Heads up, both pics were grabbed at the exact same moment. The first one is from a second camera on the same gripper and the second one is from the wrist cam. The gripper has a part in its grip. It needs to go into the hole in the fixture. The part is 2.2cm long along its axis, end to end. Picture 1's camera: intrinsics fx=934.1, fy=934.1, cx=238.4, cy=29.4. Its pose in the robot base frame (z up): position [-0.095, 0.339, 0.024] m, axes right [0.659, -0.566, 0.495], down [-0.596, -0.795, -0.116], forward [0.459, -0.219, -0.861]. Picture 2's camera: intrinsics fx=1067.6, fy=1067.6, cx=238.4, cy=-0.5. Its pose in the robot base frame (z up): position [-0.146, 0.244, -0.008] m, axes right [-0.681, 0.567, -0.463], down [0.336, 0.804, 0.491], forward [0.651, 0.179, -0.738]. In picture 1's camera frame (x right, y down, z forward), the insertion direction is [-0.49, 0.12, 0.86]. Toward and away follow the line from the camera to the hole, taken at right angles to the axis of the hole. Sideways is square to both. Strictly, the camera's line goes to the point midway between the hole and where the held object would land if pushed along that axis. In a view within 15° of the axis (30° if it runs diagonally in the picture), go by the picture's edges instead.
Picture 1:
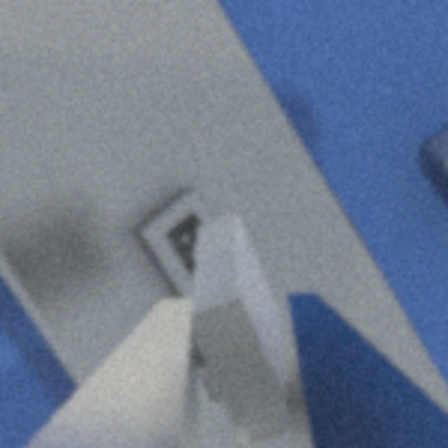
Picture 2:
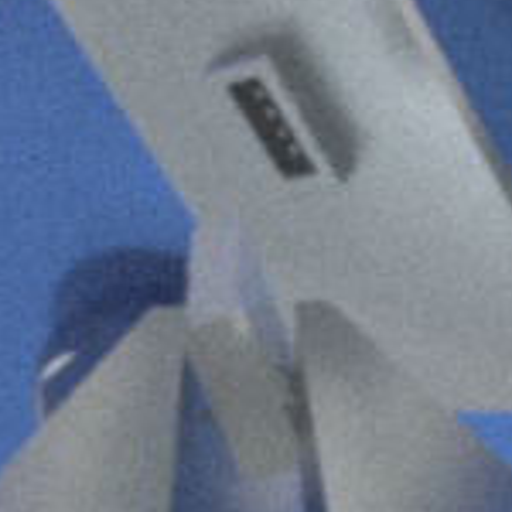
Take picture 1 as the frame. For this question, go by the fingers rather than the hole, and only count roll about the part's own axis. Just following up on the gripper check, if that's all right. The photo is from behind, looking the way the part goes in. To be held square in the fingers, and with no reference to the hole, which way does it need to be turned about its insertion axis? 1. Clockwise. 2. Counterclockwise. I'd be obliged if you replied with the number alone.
1
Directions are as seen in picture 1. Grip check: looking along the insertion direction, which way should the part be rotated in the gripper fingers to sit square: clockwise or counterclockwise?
Clockwise
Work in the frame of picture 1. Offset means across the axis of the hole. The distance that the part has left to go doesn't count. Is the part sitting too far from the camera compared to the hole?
No
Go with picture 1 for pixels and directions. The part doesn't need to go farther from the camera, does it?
Yes, it does.
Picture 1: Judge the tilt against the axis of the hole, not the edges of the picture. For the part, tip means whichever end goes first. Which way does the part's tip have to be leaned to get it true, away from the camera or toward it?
Toward
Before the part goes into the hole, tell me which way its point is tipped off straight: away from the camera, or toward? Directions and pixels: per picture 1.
Away
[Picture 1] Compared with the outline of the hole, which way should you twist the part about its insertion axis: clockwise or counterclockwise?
Twist it counterclockwise.
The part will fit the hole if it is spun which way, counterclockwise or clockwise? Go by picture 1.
counterclockwise
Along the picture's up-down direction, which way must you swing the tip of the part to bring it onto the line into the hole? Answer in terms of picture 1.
Downward
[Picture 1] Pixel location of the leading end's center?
[238, 270]
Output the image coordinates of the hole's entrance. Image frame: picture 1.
[205, 263]
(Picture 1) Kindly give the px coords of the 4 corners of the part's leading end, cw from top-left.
[195, 226], [237, 211], [280, 313], [240, 327]
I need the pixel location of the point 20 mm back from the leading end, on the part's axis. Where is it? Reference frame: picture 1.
[242, 362]
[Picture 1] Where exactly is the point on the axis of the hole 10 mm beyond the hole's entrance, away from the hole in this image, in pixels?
[238, 271]
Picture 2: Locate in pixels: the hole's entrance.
[271, 129]
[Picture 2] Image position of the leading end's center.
[239, 279]
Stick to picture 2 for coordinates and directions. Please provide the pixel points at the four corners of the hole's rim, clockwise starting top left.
[224, 84], [258, 74], [319, 173], [283, 181]
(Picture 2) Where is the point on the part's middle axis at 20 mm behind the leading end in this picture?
[243, 384]
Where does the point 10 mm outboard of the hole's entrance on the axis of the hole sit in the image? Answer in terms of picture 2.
[234, 177]
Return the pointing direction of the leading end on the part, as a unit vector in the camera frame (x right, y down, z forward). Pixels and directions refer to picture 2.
[-0.02, -0.23, 0.97]
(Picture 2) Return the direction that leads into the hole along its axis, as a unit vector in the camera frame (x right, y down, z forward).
[0.46, -0.49, 0.74]
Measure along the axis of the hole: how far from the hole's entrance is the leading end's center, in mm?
22.3 mm
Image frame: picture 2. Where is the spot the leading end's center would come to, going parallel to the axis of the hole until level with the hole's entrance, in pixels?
[321, 157]
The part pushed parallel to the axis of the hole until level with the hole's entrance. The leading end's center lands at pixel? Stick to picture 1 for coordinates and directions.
[163, 254]
